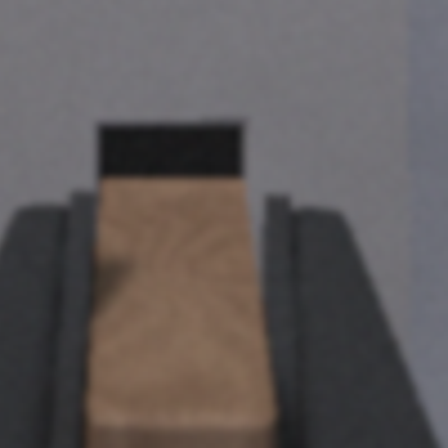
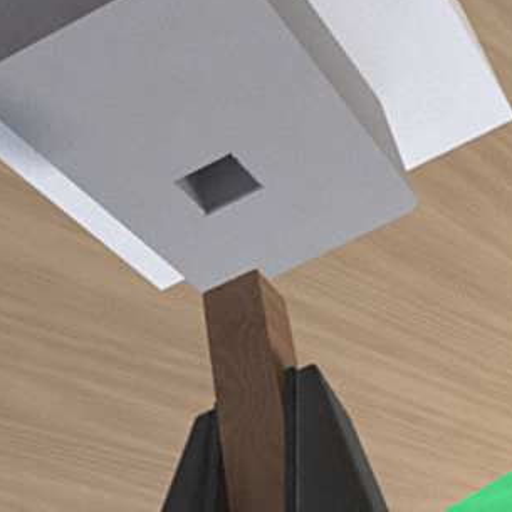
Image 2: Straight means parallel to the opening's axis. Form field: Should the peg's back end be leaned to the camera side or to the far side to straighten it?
The back end should be leaned 4° to the far side.

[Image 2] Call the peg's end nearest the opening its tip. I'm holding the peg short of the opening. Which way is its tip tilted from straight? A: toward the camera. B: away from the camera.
B

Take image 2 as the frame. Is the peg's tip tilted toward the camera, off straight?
No.

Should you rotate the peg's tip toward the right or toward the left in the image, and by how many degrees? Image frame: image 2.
Toward the left, 2°

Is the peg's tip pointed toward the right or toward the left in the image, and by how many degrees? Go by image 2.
Toward the right, 2°

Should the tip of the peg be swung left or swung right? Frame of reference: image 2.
It should be swung left.

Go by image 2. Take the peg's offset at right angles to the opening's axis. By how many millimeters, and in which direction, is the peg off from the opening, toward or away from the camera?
0.9 mm away from the camera
